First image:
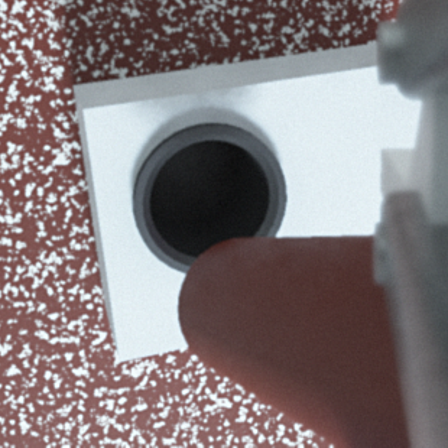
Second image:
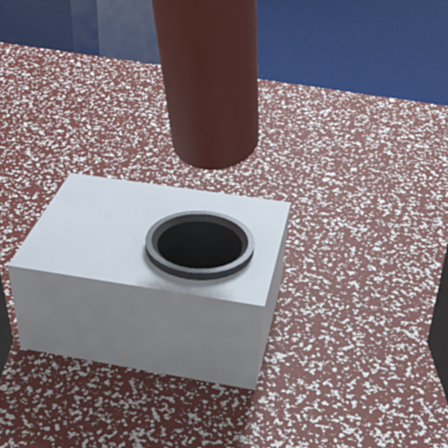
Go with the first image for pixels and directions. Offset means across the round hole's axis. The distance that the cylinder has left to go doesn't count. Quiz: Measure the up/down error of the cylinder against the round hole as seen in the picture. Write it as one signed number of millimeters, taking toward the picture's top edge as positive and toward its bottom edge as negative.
-15 mm
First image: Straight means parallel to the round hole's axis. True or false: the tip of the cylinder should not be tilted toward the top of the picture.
False
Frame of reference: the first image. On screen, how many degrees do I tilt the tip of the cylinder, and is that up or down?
18°, up
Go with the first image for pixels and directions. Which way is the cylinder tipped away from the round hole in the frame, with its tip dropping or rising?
dropping
